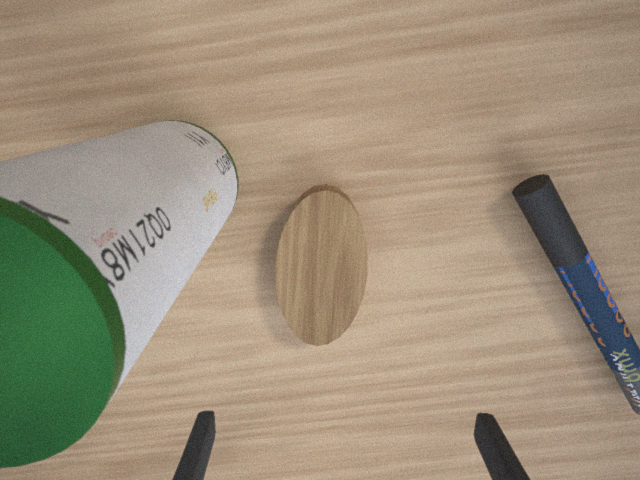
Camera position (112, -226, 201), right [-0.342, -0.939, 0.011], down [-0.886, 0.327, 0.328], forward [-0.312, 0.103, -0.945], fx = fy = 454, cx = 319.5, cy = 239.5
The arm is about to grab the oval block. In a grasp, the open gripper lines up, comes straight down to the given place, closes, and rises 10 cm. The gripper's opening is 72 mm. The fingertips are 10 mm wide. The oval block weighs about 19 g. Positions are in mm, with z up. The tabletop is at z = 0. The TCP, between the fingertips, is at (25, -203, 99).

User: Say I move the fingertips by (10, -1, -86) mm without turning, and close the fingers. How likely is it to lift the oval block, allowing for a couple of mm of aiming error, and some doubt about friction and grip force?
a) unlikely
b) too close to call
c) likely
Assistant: b

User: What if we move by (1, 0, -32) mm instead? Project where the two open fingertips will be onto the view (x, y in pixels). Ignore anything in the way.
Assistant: (232, 353) and (443, 355)

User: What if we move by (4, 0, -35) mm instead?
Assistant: (231, 342) and (439, 345)

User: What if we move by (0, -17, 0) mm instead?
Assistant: (271, 405) and (534, 407)

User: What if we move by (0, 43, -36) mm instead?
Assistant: (125, 386) and (325, 388)
